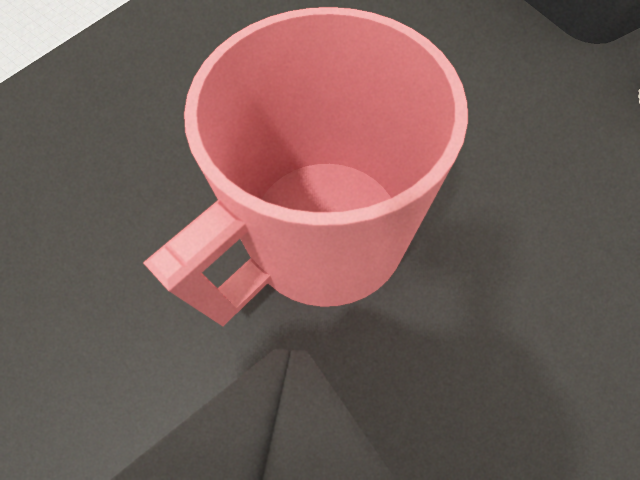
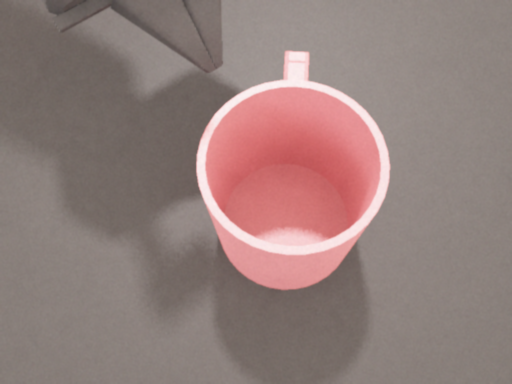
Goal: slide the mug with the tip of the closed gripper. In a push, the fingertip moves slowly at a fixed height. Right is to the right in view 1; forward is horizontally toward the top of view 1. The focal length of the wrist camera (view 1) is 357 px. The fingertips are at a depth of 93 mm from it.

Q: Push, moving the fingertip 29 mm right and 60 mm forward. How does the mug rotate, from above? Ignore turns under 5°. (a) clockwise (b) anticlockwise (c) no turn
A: b

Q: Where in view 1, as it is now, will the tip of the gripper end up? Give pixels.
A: [386, 163]

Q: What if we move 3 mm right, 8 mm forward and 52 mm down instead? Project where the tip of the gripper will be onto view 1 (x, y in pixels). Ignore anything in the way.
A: [310, 347]
